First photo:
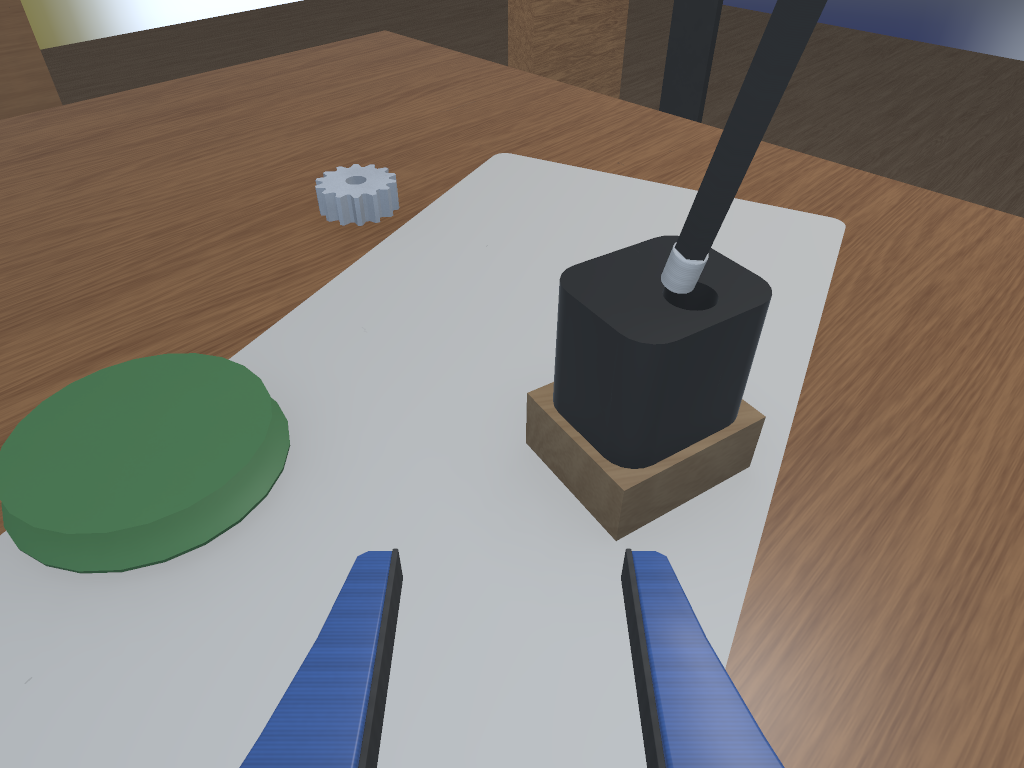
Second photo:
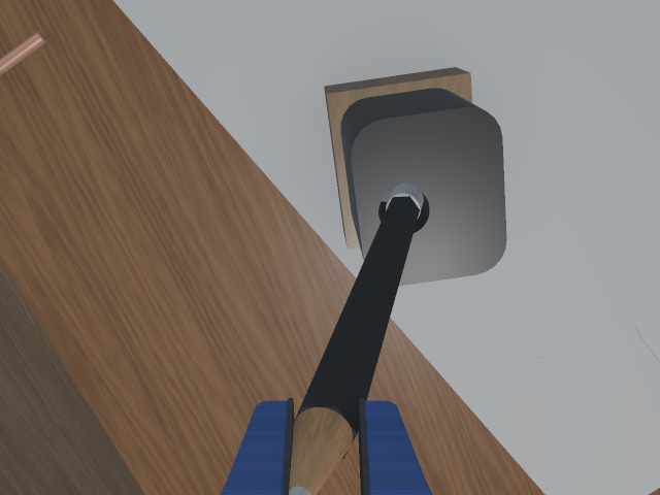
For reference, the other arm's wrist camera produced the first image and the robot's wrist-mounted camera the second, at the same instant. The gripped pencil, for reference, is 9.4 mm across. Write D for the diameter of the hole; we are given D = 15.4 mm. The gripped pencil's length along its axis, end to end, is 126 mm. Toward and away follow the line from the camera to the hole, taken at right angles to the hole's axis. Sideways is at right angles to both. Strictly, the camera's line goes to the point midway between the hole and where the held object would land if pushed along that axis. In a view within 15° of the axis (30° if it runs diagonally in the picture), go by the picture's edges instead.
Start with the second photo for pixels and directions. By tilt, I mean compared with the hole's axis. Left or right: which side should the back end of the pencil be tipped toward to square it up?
Right
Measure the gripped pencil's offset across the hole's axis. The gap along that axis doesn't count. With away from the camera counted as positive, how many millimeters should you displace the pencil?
5.1 mm
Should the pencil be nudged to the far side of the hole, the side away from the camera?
Yes
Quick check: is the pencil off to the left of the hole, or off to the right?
It's off to the right.
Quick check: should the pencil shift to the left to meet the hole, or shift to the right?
It should shift to the left.
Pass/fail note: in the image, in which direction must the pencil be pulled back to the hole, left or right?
Left
